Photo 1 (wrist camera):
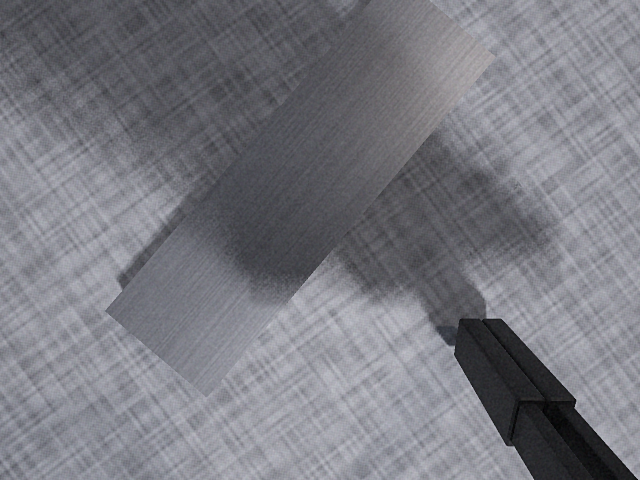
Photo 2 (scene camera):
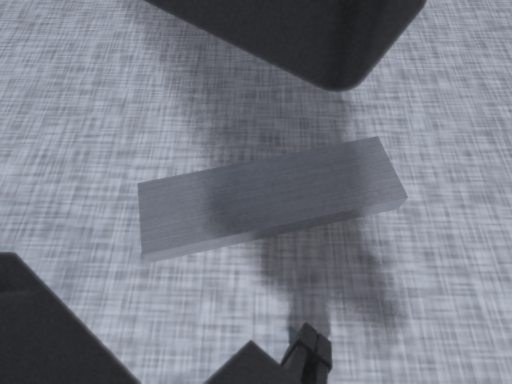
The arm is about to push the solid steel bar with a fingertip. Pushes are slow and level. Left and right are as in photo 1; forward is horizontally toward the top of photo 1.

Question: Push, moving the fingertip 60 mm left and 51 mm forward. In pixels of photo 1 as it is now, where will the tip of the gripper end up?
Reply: (300, 185)

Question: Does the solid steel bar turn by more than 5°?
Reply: No.

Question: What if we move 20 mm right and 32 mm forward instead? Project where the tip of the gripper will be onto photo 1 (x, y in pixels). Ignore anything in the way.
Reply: (536, 243)

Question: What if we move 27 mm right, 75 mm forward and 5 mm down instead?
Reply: (547, 121)

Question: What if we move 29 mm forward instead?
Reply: (477, 251)

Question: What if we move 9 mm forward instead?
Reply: (477, 311)
